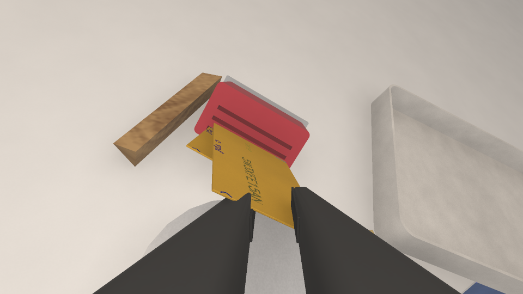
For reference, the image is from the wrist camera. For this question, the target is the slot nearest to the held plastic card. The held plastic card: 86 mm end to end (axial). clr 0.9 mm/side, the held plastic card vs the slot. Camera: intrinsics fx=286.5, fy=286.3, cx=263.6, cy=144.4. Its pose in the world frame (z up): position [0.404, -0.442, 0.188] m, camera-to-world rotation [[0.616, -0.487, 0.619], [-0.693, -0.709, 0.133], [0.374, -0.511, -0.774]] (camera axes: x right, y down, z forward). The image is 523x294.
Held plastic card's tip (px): (251, 143)
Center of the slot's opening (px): (249, 137)
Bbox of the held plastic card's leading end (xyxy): [215, 123, 283, 161]
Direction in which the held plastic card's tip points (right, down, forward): [-0.16, -0.33, 0.93]
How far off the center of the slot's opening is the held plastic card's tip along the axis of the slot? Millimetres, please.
Unclear when looking along the axis: about 0 to 13 mm. A look from the side would settle it.
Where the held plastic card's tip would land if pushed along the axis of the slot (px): (251, 141)
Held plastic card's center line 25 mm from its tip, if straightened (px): (248, 153)
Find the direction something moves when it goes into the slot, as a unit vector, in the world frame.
[0.73, 0.28, -0.63]
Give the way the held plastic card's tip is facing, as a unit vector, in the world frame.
[0.64, 0.47, -0.61]
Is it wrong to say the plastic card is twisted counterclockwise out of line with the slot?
Yes
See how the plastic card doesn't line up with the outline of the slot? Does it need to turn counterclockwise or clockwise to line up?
counterclockwise
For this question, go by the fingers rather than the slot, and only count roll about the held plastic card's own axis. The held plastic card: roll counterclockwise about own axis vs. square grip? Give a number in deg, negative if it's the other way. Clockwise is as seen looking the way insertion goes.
-32
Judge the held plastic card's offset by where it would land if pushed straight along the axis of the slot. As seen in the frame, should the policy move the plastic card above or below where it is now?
Above
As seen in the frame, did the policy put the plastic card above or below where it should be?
Below
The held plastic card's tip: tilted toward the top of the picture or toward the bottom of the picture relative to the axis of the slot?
Up
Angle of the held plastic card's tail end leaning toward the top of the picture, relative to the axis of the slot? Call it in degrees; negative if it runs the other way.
-6
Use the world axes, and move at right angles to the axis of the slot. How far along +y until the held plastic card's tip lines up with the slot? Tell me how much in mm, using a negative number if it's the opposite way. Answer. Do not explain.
+2.4
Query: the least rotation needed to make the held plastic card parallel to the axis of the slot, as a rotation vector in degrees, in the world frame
[-7, -2, -9]
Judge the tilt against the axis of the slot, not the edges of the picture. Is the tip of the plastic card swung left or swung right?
It's swung left.
